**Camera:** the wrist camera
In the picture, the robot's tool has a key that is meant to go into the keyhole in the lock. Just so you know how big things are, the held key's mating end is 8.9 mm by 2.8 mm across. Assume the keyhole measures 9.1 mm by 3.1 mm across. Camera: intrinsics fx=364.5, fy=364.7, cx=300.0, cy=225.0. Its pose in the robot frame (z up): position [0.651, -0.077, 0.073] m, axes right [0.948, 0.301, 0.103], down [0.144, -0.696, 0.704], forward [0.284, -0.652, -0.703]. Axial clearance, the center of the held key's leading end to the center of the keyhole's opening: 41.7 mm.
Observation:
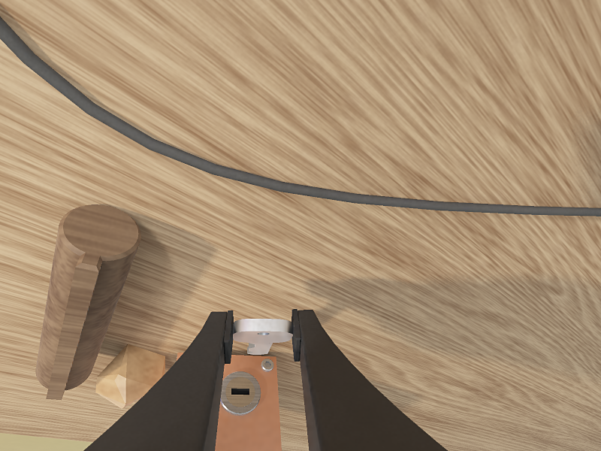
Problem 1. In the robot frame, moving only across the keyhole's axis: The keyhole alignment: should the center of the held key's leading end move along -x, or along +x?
+x
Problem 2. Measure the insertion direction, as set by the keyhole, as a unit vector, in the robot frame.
[0.00, -1.00, 0.00]
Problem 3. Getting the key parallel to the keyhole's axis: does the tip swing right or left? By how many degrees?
1° left
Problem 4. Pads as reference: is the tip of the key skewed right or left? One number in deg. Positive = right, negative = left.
-4
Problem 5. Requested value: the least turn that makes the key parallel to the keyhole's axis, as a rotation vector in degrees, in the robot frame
[-18, 0, -10]
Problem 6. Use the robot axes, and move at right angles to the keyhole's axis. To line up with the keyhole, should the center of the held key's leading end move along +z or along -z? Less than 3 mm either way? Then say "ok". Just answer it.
ok
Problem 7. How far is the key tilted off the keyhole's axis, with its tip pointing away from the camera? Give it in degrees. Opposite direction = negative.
20
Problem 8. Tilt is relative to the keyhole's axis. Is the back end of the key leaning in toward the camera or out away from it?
toward
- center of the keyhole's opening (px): (240, 391)
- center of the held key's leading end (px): (256, 351)
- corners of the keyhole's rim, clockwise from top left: (231, 388), (249, 388), (249, 394), (231, 394)
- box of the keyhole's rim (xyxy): [231, 388, 249, 394]
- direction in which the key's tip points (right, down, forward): [-0.15, 0.47, 0.87]
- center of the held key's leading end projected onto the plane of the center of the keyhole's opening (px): (238, 390)
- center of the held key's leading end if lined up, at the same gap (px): (259, 352)
